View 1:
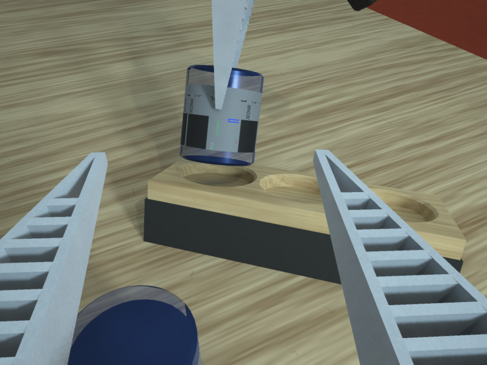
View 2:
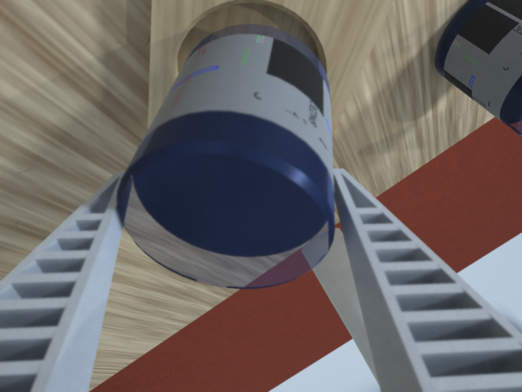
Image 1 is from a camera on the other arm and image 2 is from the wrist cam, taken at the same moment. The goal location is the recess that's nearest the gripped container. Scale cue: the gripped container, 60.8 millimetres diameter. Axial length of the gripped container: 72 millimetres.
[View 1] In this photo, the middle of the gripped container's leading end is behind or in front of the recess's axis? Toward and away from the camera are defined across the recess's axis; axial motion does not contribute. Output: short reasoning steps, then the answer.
View 1: leading end at (216, 160), recess at (217, 172)
View 2: leading end at (254, 98), recess at (249, 82)
Let g be the gap along the axis, d the offset away from view 1's camera, and s the offset to the right in view 1
s ≈ -1.2 mm
In view 1 it looks 9.9 mm out along the axis: 0.95 g + 0.31 d = 9.9
In view 2 it looks 1.7 mm across the axis (right is positive): -1.0 d + 0.01 s = 1.7
Solving: g = 11.0 mm, d = -1.7 mm
Answer: in front
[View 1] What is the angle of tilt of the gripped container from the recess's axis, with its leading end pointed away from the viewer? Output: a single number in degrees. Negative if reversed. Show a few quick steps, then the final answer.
If it were straight, the gripped container would be seen about 73° from end-on
It's seen about 83° from end-on
Its rear end leans 83 - 73 = 10° away from the viewer, so its leading end points toward the viewer
Answer: -10
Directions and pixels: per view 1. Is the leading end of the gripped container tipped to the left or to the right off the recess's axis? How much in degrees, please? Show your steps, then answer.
Leading end at (216, 160)
30 mm back along its center line: (220, 123)
If it were straight, that would be at (219, 124)
The difference has a component of 0.6 px to the right
At about 1.25 px/mm, that's 0.6 / 1.25 = 0.5 mm
Its rear end leans asin(0.5 / 30) = 1° that way, so its leading end points to the left
Answer: 1 deg left
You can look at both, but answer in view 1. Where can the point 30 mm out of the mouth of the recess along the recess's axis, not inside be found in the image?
(220, 137)
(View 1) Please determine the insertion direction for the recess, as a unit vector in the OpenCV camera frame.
[-0.10, 0.94, 0.32]
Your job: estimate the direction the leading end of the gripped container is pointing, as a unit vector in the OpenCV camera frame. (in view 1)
[-0.11, 0.98, 0.15]
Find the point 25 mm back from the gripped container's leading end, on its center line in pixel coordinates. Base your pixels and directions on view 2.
(246, 134)
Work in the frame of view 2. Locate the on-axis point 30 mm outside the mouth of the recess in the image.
(252, 123)
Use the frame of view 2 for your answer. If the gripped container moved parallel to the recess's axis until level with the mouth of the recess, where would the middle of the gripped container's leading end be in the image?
(253, 84)
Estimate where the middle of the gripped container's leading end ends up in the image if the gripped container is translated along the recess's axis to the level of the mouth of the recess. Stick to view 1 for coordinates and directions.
(215, 173)
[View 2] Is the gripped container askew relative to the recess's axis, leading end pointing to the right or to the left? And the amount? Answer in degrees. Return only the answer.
10 deg right
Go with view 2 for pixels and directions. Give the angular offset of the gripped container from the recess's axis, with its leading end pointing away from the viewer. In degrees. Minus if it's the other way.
1
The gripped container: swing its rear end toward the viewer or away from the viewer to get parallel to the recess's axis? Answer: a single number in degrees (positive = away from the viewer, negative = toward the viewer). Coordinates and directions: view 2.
1
